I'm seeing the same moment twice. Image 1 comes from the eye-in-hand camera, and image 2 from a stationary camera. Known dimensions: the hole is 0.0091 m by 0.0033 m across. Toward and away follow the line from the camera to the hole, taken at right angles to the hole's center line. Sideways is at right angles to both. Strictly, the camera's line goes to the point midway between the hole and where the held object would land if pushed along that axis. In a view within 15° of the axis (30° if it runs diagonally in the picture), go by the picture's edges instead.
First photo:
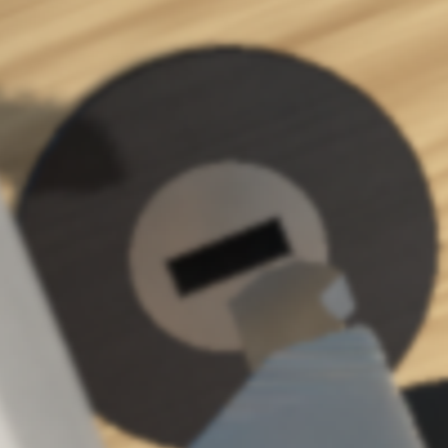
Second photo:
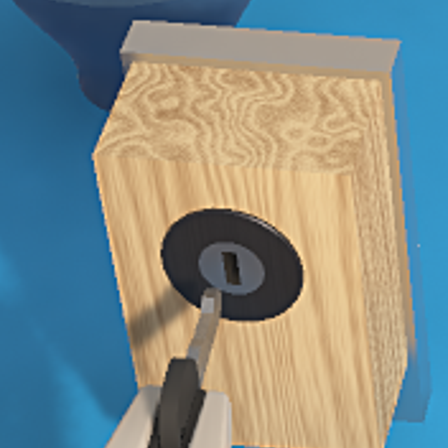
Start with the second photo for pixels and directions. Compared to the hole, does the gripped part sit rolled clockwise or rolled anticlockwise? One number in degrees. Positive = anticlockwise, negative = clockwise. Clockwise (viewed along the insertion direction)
-1
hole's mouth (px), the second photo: (231,268)
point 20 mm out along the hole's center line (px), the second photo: (210,328)
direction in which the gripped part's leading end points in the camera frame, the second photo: [0.04, -0.73, 0.69]
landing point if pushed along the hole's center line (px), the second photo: (228,256)
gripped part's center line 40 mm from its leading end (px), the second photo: (179,418)
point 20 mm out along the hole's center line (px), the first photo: (254,338)
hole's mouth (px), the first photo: (229,257)
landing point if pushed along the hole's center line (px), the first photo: (267,236)

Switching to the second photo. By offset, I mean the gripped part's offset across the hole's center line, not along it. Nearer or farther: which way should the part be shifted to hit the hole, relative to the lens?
Farther
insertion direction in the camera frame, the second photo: [0.09, -0.73, 0.67]
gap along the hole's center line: 12.4 mm
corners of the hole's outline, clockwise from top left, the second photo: (221,251), (236,252), (241,285), (226,283)
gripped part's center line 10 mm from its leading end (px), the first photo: (307,331)

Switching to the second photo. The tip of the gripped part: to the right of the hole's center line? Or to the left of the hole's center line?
left

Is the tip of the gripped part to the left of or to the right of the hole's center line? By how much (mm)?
left, 1.6 mm

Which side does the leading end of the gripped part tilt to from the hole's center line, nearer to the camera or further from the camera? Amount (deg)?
further, 2°
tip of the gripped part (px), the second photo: (214,293)
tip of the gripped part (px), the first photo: (285,282)

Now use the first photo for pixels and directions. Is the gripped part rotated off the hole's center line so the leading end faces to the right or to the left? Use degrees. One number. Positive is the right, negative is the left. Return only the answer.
-1

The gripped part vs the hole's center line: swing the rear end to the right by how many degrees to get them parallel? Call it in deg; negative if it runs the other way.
-1
